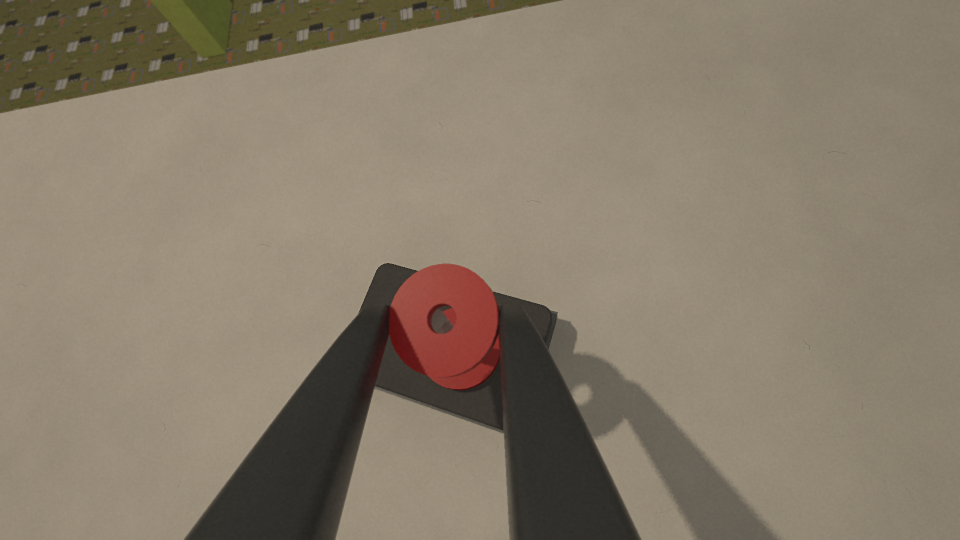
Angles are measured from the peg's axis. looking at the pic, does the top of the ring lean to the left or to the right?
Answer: left

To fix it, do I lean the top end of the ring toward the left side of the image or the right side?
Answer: Right side

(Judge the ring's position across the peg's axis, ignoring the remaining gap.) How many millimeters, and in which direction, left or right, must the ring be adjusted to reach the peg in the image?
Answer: 5 mm, left

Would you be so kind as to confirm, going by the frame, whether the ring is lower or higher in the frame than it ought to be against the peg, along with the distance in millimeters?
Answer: Lower, 2 mm

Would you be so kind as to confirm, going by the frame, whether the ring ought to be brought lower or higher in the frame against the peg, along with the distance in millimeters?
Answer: Higher, 2 mm

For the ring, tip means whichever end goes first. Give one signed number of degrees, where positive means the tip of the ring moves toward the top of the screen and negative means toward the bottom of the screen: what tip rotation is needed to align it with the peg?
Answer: -6

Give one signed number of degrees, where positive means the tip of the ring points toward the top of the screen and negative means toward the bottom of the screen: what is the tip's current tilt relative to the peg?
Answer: 6
